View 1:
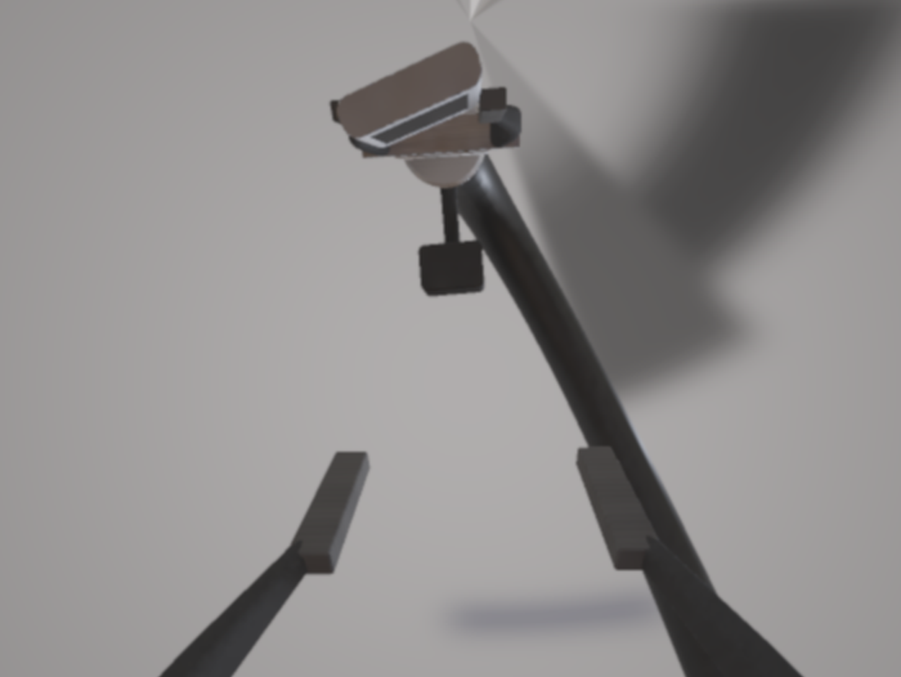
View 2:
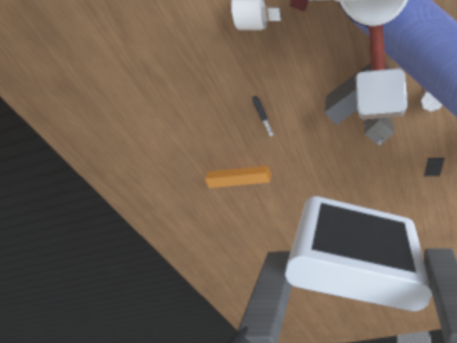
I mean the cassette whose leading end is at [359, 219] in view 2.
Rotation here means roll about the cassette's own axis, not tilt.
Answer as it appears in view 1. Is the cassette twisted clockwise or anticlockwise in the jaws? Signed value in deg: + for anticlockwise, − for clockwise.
16.7
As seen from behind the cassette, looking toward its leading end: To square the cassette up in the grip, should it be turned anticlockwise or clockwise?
anticlockwise
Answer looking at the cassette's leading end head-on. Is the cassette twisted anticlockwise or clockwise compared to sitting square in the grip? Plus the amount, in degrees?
anticlockwise, 16.7°
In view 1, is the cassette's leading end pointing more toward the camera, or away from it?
toward
